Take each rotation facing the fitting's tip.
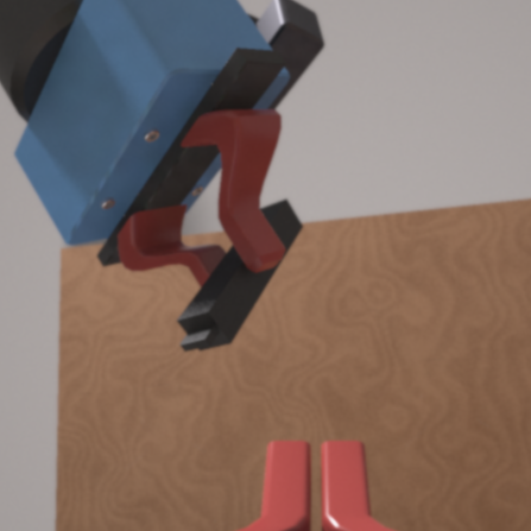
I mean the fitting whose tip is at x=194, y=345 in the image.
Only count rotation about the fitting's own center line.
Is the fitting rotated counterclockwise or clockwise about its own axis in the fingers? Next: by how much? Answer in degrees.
23 degrees clockwise
